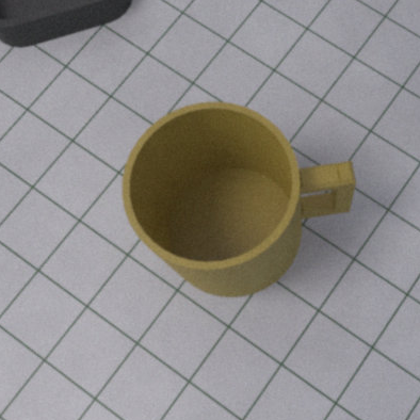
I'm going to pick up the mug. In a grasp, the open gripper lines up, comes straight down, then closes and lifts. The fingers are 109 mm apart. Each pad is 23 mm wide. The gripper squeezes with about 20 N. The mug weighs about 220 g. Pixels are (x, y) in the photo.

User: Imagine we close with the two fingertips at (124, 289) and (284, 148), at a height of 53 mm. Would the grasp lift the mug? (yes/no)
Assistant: yes
